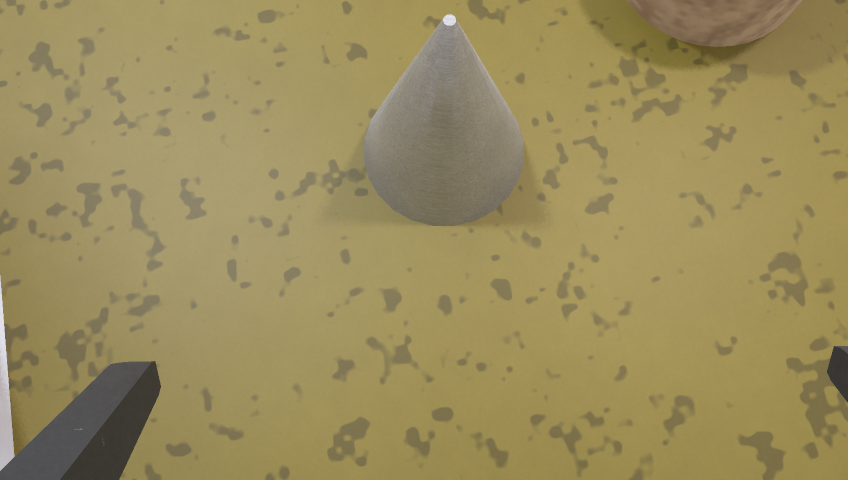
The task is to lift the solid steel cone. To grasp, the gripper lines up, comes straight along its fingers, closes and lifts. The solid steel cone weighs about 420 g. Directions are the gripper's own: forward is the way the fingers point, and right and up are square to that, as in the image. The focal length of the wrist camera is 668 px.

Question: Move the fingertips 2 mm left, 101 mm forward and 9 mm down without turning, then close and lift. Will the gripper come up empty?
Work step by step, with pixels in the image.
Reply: Open fingertips: (277, 197) and (629, 189)
Their height above the table: 11 mm
Way in: clear.
The fingers overlap it by 5 mm from their tips.
They meet a corner or a slope.
That's too steep for friction to hold.
Answer: Yes
